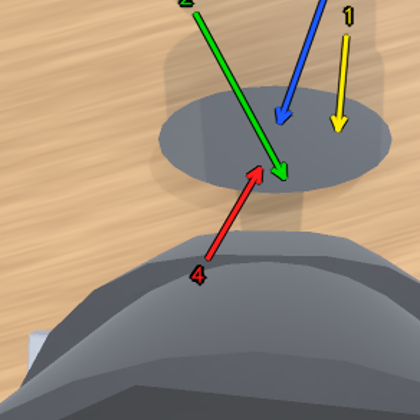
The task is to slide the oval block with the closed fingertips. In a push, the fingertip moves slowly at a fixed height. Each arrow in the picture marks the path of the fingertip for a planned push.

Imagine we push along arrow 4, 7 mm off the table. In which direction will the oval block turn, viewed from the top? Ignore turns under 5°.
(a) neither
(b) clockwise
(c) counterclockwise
a

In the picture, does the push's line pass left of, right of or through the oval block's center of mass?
Through it

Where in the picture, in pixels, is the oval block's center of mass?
[275, 141]

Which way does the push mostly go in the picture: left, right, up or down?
up

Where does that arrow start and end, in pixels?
From [208, 258] to [259, 169]
